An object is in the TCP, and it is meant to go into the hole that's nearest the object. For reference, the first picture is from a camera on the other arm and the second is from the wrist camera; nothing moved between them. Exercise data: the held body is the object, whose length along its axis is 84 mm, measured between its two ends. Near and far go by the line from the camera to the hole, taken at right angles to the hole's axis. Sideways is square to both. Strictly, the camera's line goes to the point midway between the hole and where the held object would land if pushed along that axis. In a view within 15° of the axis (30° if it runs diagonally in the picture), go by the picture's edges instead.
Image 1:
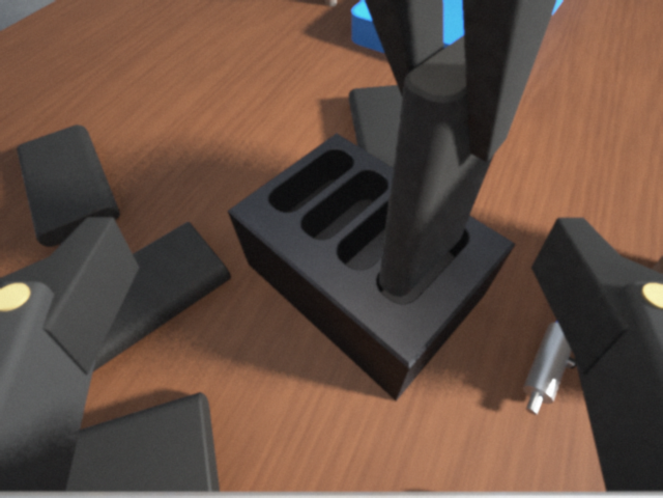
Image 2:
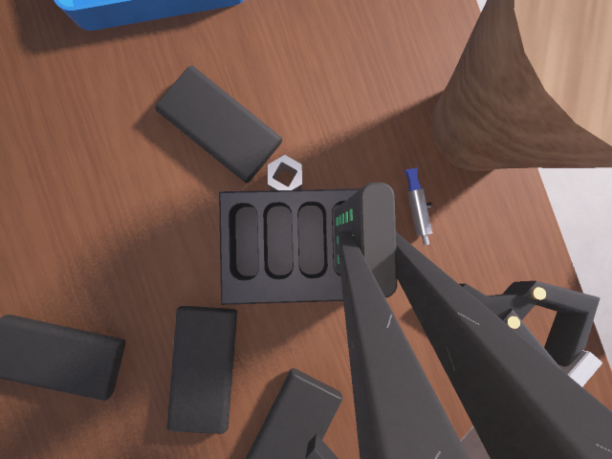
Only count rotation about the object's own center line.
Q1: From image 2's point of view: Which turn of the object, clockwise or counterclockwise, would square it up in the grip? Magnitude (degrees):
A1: 0.0°
